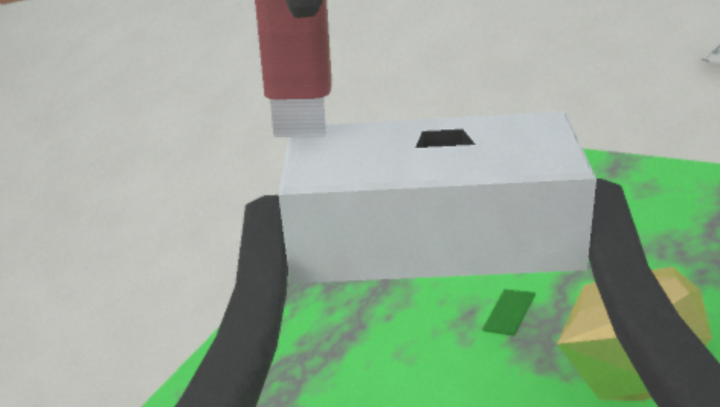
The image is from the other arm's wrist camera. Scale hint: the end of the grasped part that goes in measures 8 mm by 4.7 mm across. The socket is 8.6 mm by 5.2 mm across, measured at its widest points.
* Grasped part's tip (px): (301, 130)
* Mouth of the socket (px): (443, 138)
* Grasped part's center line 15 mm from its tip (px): (294, 35)
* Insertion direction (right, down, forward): [0.07, 0.84, 0.54]
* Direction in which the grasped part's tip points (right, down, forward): [0.05, 0.88, 0.48]

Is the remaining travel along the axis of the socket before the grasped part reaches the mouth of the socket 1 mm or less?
Yes
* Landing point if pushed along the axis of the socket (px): (302, 135)

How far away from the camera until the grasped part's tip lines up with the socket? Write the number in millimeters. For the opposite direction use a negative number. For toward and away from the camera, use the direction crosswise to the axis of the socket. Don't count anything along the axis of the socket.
-3.7

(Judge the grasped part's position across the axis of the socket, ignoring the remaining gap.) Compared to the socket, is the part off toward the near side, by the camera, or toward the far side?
Toward the far side, 3.7 mm.

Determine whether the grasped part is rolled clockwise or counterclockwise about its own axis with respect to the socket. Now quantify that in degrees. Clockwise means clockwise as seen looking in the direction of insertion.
Clockwise, 3°

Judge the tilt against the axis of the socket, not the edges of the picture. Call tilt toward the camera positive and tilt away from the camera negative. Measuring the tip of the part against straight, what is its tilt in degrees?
+4°

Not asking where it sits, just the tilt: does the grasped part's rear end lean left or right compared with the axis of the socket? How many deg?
Right, 1°

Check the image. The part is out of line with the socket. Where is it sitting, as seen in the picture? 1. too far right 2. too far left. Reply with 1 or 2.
2

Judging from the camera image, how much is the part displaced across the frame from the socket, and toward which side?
21.4 mm toward the left
